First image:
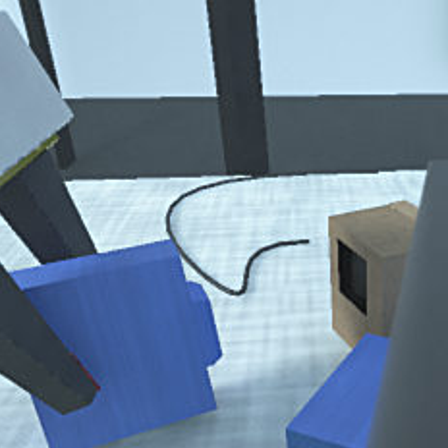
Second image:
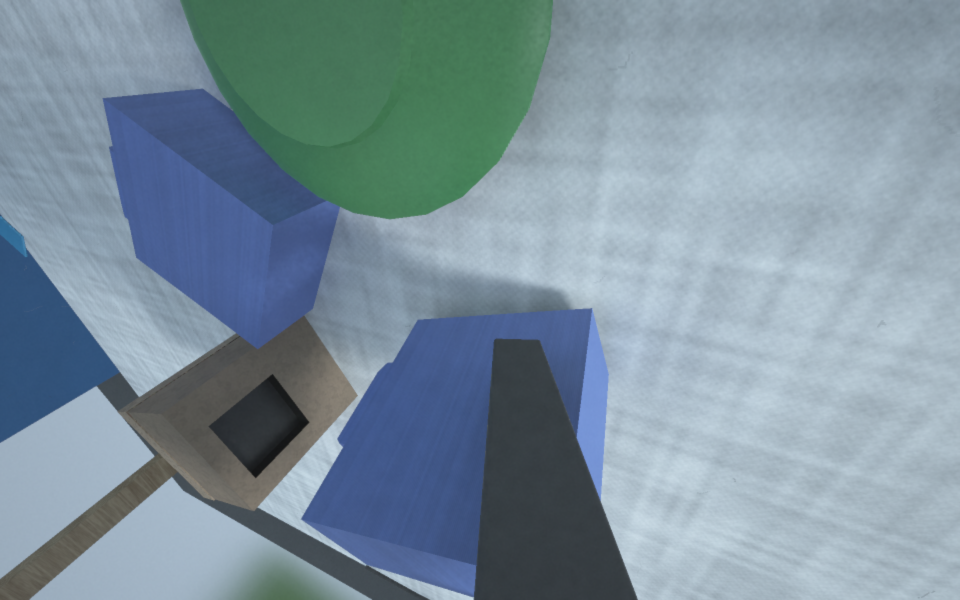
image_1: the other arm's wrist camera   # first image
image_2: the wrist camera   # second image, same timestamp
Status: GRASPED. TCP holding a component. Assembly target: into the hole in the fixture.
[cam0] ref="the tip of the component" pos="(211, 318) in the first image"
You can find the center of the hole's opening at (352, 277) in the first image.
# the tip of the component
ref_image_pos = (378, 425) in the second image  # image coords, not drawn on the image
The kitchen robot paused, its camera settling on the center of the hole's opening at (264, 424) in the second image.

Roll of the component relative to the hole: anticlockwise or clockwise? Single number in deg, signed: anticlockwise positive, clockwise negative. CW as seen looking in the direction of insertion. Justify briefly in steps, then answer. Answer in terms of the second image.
Across its tip, its midline runs from (359, 460) to (394, 394)
Matched to the hole, that would run from (355, 456) to (397, 398)
So it's rolled about 10° anticlockwise
Answer: +10

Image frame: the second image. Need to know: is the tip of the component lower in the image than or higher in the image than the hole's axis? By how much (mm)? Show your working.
Tip at (378, 425), hole at (264, 424)
Gap along the axis ≈ 57.0 mm
Pushed straight in, it lands at (268, 418)
Its miss has a component of 5.6 px toward the top of the picture
Scale that way ≈ 3.02 px/mm
Offset = 5.6 / 3.02 = 1.9 mm
Answer: 1.9 mm higher

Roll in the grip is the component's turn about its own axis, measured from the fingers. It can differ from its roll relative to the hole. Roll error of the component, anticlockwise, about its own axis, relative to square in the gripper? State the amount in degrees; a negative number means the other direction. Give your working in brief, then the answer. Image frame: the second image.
Across its tip, its midline runs from (359, 460) to (394, 394)
Square in the fingers, that would run from (355, 456) to (397, 398)
So it's rolled about 10° anticlockwise
Answer: +10

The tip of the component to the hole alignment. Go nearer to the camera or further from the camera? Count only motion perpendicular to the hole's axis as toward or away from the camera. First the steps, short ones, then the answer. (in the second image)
The second image: tip at (378, 425), hole at (264, 424)
The first image: tip at (211, 318), hole at (352, 277)
Let g be the gap along the axis, d the offset away from the second image's camera, and s the offset downward in the second image
s ≈ -1.9 mm
In the second image it looks 28.1 mm out along the axis: 0.48 g + 0.88 d + 0.01 s = 28.1
In the first image it looks 52.5 mm out along the axis: 0.92 g + 0.4 d + 0.07 s = 52.5
Solving: g = 56.8 mm, d = 1.0 mm
Answer: Nearer

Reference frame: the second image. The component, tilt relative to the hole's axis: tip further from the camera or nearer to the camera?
Nearer

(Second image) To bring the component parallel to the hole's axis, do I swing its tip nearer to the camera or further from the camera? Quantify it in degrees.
7° further
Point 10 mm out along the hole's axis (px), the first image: (329, 282)
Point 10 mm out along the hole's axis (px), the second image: (280, 425)
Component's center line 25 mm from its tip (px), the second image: (454, 431)
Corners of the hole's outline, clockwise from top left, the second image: (208, 426), (272, 373), (309, 422), (255, 478)
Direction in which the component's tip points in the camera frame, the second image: [-0.89, 0.08, 0.44]
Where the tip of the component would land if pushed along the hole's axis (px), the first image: (352, 282)

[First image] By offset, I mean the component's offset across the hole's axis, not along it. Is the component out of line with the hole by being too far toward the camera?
No

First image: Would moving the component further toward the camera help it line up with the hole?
Yes
